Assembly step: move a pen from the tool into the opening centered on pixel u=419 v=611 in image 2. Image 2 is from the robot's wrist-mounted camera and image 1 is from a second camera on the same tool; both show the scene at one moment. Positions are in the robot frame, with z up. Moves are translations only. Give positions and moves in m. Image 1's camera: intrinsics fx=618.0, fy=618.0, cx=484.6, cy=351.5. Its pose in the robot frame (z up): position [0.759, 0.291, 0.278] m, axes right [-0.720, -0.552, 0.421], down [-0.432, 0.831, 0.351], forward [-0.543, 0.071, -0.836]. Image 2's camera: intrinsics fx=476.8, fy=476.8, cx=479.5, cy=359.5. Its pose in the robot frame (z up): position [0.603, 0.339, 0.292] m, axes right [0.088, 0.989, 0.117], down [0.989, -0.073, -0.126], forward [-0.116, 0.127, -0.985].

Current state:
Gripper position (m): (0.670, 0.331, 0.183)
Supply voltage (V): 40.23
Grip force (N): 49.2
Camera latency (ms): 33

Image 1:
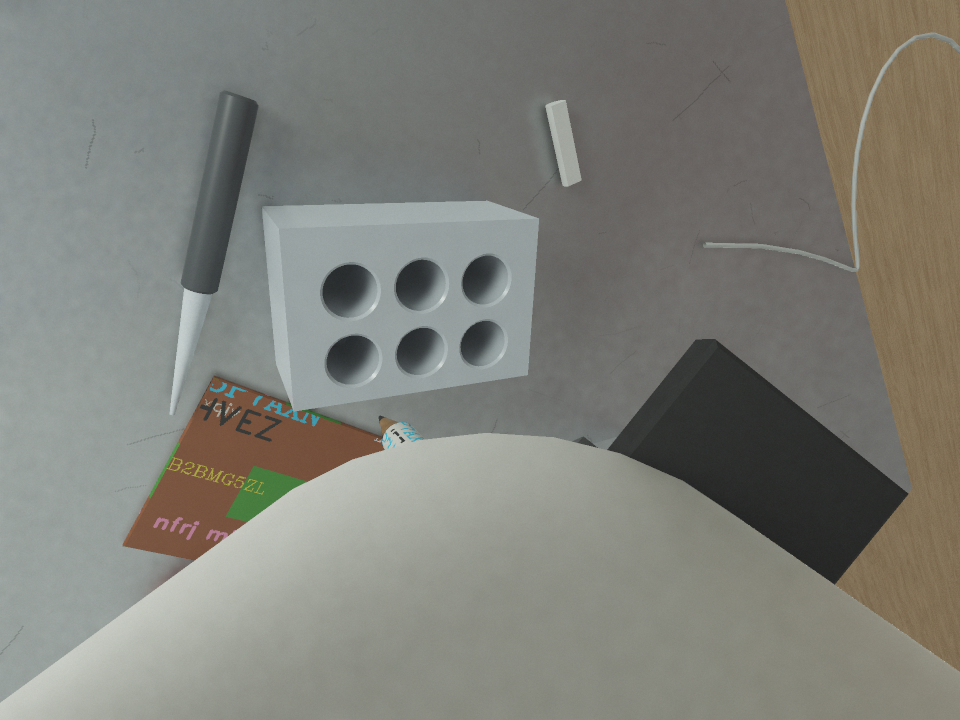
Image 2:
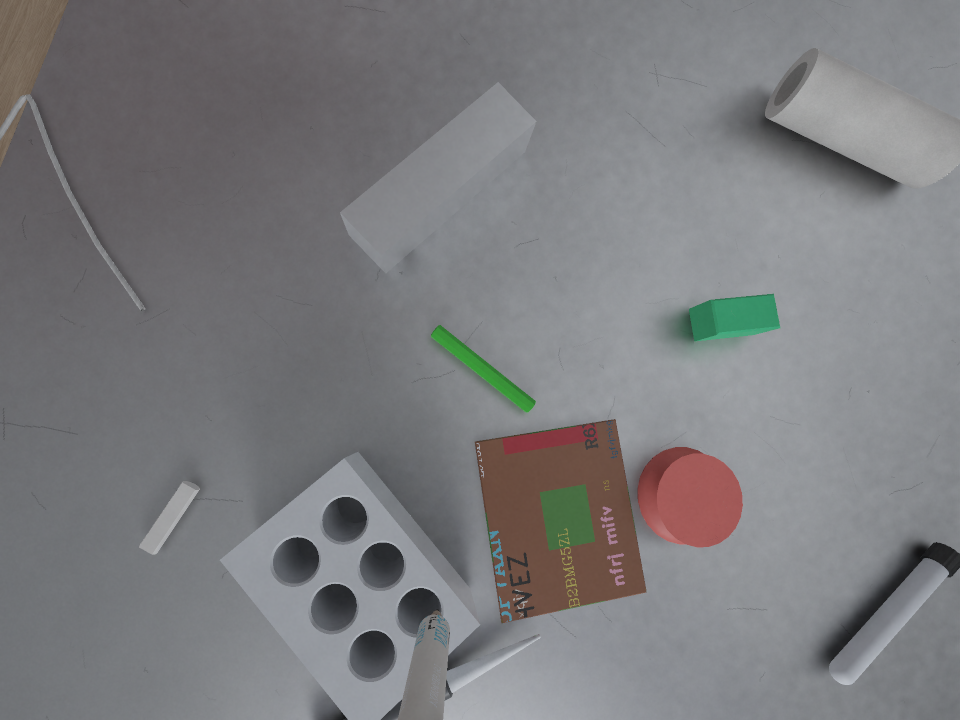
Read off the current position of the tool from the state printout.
(0.670, 0.331, 0.183)
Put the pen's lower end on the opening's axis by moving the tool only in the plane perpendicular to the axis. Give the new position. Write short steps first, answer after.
Now at (0.670, 0.331, 0.183)
Move by (0.008, -0.007, 0.000)
x: 0.670 + 0.008 = 0.678
y: 0.331 - 0.007 = 0.324
z: 0.183 + 0.000 = 0.183
Answer: (0.678, 0.324, 0.183)
